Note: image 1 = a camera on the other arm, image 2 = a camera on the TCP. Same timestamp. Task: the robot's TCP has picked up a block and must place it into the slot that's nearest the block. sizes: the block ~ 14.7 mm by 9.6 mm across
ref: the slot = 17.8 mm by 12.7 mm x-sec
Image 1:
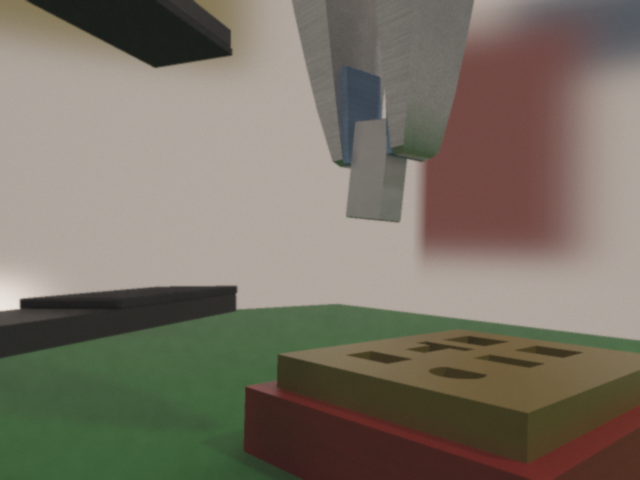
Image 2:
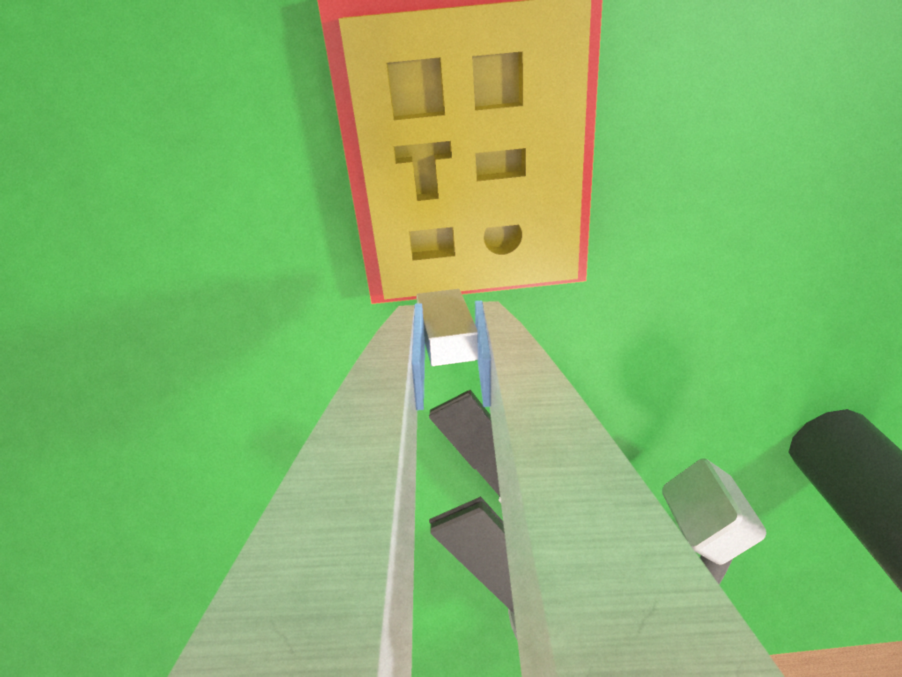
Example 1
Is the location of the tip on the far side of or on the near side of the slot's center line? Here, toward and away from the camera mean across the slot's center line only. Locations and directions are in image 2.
far side
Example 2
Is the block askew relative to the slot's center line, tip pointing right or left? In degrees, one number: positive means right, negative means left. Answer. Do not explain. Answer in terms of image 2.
-5.8
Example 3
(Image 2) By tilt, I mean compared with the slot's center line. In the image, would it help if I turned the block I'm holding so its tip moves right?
Yes
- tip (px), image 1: (372, 220)
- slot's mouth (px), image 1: (378, 357)
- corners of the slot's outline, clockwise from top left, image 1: (344, 355), (371, 350), (413, 359), (387, 363)
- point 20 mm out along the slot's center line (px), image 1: (380, 293)
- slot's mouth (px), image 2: (432, 244)
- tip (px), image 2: (438, 303)
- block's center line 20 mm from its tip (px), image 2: (448, 332)
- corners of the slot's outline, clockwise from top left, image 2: (408, 231), (453, 226), (455, 256), (412, 260)
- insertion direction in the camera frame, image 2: [-0.08, -0.53, 0.85]
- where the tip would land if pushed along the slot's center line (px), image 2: (432, 253)
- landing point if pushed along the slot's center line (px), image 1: (369, 358)
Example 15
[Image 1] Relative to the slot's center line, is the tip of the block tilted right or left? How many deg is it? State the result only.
left, 4.7°
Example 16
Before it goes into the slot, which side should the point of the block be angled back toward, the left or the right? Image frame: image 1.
It should be angled back toward the right.
